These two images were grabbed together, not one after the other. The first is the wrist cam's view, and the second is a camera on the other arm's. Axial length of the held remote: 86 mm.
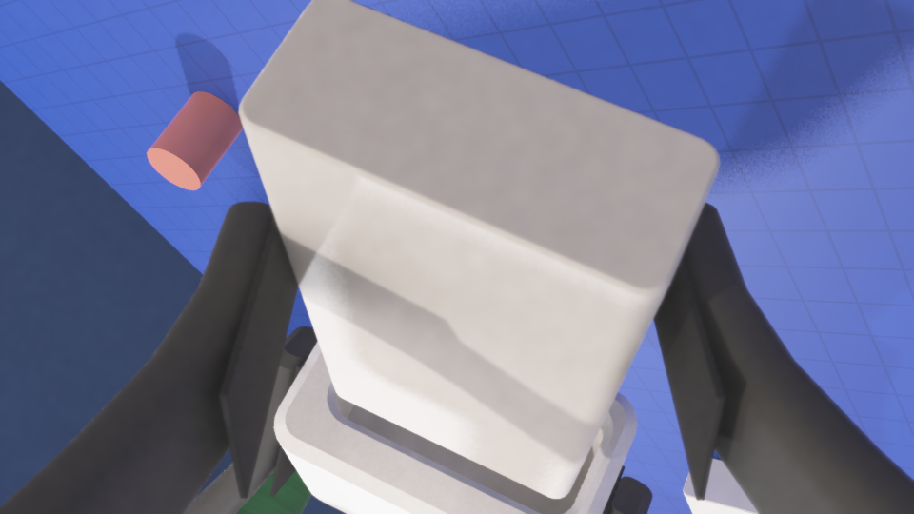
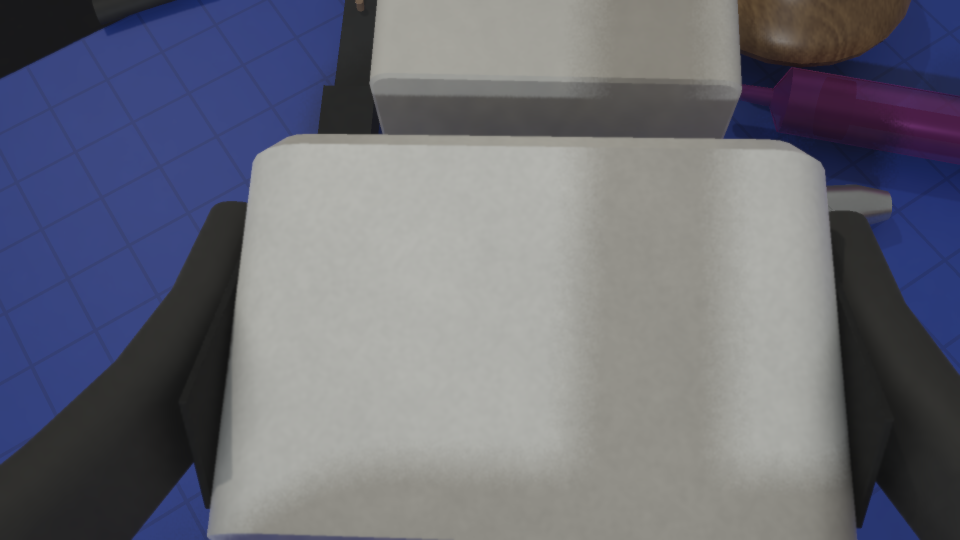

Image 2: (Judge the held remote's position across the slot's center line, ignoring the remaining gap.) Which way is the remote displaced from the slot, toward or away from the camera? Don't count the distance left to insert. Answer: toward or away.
toward

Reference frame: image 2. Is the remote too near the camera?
Yes
